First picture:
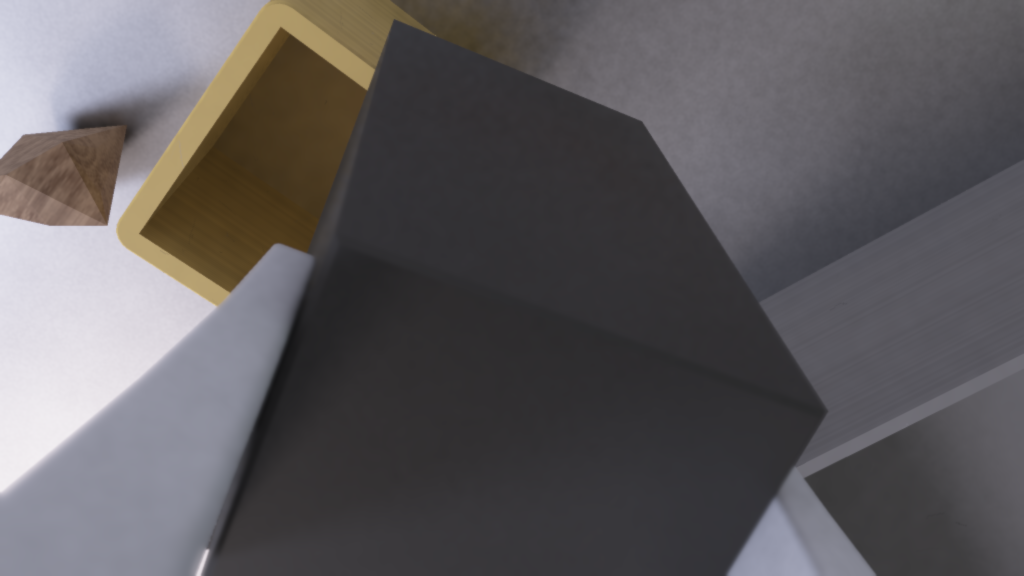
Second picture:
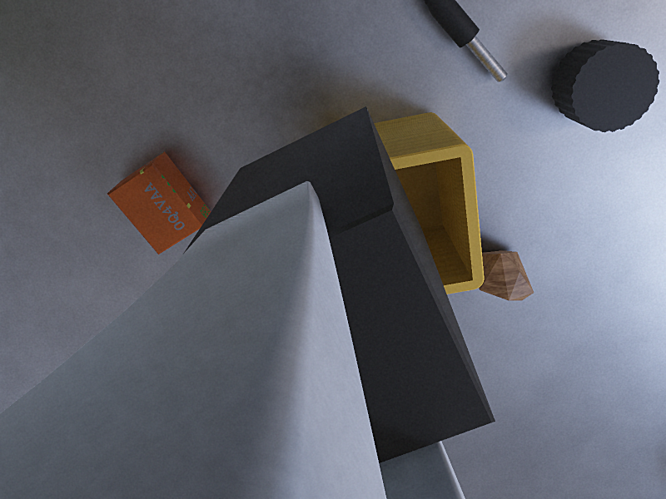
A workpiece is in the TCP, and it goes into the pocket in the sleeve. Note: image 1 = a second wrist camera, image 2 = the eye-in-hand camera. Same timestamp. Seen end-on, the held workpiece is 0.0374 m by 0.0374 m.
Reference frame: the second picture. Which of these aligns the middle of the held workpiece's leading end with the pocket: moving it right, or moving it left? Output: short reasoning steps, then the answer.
Leading end at [332, 198], pocket at [400, 233]
Gap along the axis ≈ 2.2 mm
Pushed straight in, it lands at [332, 195]
Its miss has a component of 58.7 px left
Scale that way ≈ 3.53 px/mm
Offset = 58.7 / 3.53 = 16.6 mm
Final answer: right
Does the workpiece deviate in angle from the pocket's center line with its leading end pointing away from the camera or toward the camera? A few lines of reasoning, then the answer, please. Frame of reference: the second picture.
If it were straight, the workpiece would be seen about 19° from end-on
It's seen about 18° from end-on
Its rear end leans 19 - 18 = 1° toward the camera, so its leading end points away from the camera
Final answer: away
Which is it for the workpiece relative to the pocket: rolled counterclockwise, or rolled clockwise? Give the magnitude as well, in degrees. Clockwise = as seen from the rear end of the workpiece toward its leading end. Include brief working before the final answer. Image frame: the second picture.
Across its leading end, its midline runs from [274, 225] to [393, 170]
Matched to the pocket, that would run from [268, 209] to [397, 186]
So it's rolled about 15° counterclockwise
Final answer: counterclockwise, 15°
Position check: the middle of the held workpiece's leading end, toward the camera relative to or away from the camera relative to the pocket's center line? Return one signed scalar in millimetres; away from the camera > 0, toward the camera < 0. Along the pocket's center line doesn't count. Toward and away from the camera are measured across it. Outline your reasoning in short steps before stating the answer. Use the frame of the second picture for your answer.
The second picture: leading end at [332, 198], pocket at [400, 233]
The first picture: leading end at [470, 189], pocket at [319, 211]
Let g be the gap along the axis, d the offset away from the second picture's camera, and s the offset to the right in the second picture
s ≈ -16.7 mm
In the second picture it looks -15.3 mm out along the axis: 0.41 g + 0.91 d + 0.12 s = -15.3
In the first picture it looks -11.7 mm out along the axis: 0.38 g - 0.17 d + 0.91 s = -11.7
Solving: g = 2.2 mm, d = -15.6 mm
Final answer: -15.6
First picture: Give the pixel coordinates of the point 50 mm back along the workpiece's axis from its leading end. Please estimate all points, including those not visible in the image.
[479, 347]
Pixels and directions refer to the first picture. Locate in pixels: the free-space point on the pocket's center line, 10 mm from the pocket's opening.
[308, 236]
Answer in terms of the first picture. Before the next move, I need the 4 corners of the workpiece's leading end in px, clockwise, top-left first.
[396, 23], [636, 122], [535, 334], [310, 254]
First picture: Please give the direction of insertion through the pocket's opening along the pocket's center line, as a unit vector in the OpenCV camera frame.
[-0.02, -0.41, 0.91]
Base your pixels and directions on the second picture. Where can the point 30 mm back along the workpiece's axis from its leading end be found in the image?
[331, 238]
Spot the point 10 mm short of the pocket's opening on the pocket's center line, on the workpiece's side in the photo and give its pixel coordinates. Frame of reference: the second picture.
[405, 248]
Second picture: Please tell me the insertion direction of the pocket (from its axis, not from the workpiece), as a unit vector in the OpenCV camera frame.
[-0.02, -0.41, 0.91]
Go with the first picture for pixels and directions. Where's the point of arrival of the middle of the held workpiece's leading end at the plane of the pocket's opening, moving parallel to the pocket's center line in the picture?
[470, 184]
